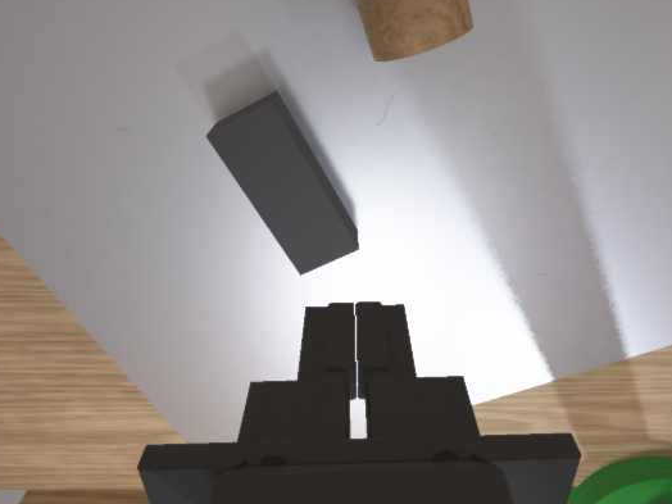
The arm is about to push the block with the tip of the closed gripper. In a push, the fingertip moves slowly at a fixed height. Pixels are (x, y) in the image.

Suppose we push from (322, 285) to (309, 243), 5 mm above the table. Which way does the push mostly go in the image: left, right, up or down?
up

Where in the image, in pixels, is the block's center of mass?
(289, 187)

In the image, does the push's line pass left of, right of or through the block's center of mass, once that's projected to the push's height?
Through it

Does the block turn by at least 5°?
No.
